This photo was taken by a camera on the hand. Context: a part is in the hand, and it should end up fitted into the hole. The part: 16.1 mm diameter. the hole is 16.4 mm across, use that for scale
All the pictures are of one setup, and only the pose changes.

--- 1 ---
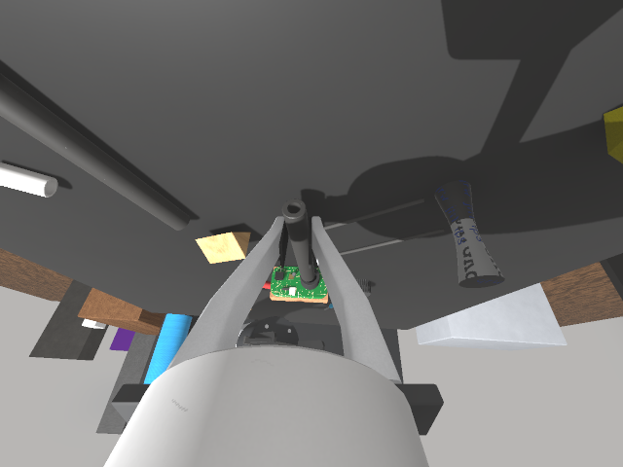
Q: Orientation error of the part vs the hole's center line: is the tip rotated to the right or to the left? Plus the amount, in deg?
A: Right, 3 degrees
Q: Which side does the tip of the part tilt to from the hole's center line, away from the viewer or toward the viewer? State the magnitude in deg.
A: Away, 1 degree
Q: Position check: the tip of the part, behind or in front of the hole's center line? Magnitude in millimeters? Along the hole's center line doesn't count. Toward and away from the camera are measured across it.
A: Behind, 0.1 mm
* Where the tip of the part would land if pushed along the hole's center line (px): x=307, y=275
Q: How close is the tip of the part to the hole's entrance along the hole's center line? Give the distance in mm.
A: Can't tell exactly at this size: roughly 0 to 23 mm. A closer look would help.

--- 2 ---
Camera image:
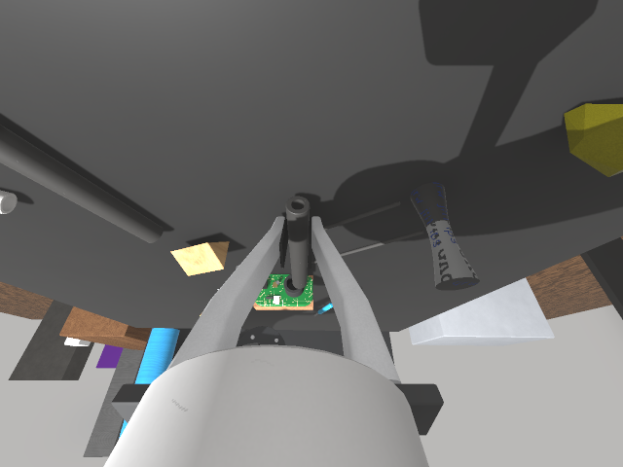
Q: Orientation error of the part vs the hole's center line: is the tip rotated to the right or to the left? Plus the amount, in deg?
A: Left, 2 degrees
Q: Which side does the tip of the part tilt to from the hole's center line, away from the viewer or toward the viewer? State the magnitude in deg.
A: Toward, 2 degrees
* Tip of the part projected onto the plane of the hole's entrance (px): x=299, y=282
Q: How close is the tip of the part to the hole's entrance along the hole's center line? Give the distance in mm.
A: Can't tell exactly at this size: roughly 0 to 22 mm. A closer look would help.

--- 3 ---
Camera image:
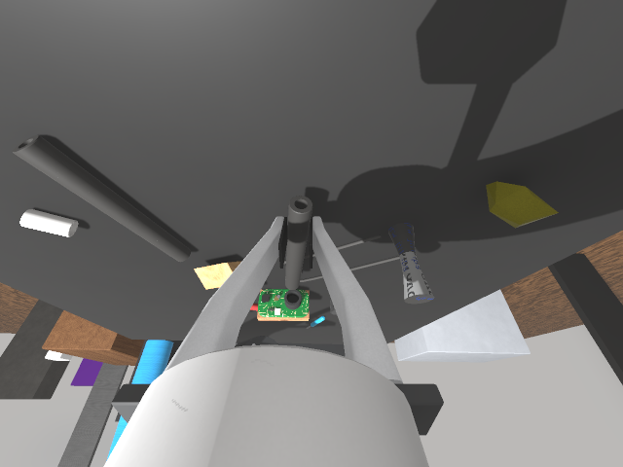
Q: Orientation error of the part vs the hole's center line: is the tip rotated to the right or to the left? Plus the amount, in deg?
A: Left, 3 degrees
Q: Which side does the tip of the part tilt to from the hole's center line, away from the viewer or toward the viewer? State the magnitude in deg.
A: 0 degrees
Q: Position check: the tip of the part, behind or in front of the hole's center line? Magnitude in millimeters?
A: In front, 4.2 mm
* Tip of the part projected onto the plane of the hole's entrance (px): x=292, y=300
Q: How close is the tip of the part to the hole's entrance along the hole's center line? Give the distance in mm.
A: Can't tell exactly at this size: roughly 45 to 79 mm. A closer look would help.

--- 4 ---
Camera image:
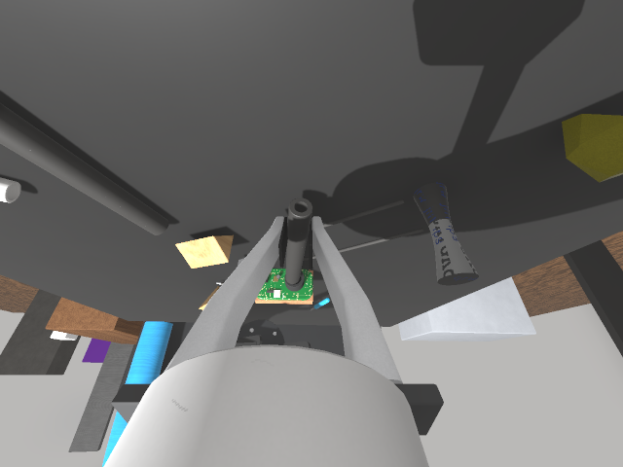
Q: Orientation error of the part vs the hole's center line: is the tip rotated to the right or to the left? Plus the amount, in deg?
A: Left, 3 degrees
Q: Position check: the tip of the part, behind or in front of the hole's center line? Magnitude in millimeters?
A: In front, 1.1 mm
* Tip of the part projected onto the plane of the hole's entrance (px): x=292, y=278
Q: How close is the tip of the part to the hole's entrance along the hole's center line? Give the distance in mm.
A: Can't tell exactly at this size: roughly 0 to 24 mm. A closer look would help.

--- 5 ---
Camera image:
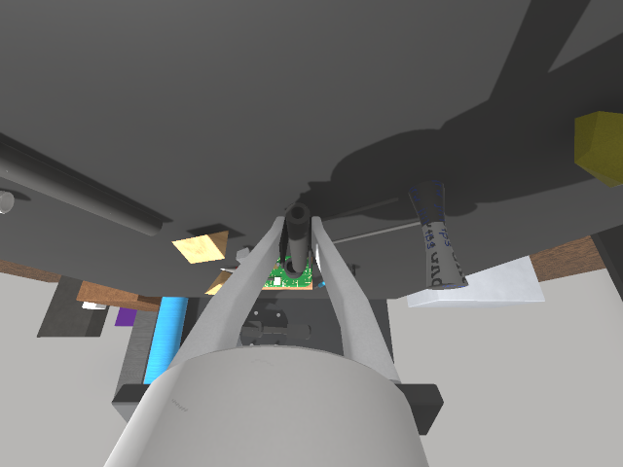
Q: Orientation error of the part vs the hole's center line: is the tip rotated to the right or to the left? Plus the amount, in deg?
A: Left, 2 degrees
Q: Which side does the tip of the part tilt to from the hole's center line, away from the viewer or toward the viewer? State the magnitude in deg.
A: Away, 1 degree
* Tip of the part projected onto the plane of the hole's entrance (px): x=299, y=266
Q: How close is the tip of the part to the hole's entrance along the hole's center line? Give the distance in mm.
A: Can't tell exactly at this size: roughly 0 to 21 mm. A closer look would help.

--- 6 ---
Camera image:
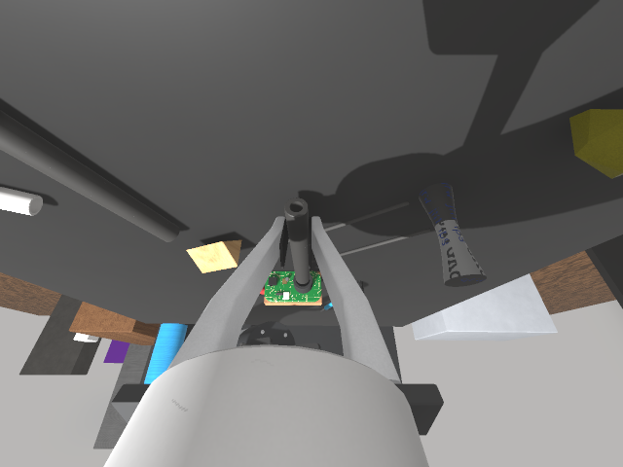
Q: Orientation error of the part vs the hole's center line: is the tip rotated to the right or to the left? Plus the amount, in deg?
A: 0 degrees
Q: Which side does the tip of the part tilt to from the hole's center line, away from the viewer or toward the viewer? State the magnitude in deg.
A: 0 degrees
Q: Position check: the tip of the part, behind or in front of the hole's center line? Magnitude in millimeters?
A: Behind, 0.1 mm
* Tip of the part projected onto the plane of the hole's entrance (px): x=302, y=279
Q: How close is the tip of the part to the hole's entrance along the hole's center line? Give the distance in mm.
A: Can't tell exactly at this size: roughly 0 to 28 mm. A closer look would help.

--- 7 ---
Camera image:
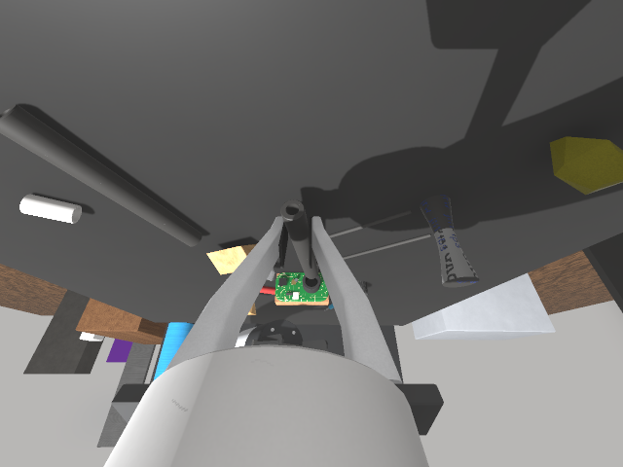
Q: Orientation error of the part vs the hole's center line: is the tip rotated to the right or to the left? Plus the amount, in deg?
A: Right, 5 degrees
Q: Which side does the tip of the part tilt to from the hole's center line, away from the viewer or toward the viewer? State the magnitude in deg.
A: Away, 3 degrees
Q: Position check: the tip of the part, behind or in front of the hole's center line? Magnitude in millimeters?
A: Behind, 0.1 mm
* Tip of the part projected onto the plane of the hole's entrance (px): x=311, y=280
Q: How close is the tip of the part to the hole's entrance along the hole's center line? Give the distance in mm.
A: Can't tell exactly at this size: roughly 18 to 50 mm. A closer look would help.

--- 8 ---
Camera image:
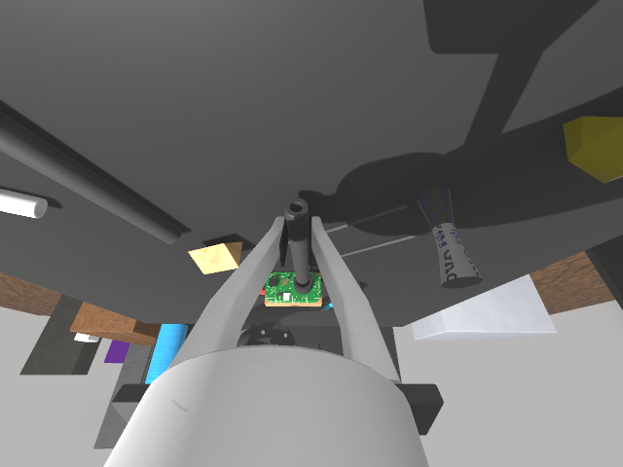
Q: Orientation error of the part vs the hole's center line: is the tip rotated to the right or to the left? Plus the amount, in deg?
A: 0 degrees
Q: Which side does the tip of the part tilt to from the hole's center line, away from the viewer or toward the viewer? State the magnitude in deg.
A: 0 degrees
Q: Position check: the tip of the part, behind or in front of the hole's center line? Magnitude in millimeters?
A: 0.0 mm
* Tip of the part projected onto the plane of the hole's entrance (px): x=303, y=280
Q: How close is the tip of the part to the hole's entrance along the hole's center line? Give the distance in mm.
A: Can't tell exactly at this size: roughly 2 to 32 mm. A closer look would help.
